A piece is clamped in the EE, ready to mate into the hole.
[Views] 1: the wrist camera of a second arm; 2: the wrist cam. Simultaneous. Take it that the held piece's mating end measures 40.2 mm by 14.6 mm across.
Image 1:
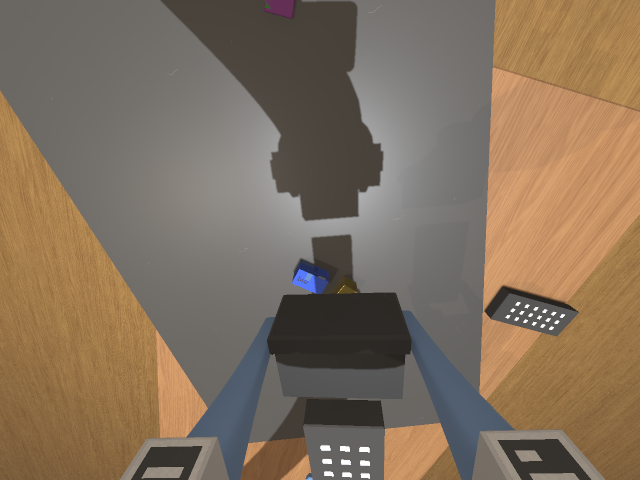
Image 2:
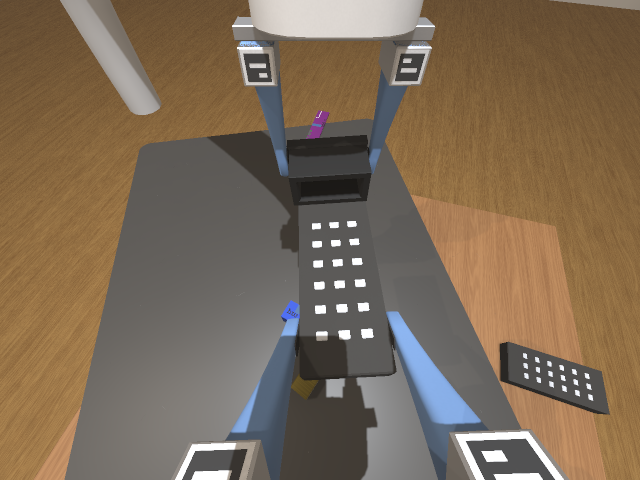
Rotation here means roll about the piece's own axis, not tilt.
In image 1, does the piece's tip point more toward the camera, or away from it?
toward
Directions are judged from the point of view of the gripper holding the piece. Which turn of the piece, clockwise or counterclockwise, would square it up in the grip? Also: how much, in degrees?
3° counterclockwise
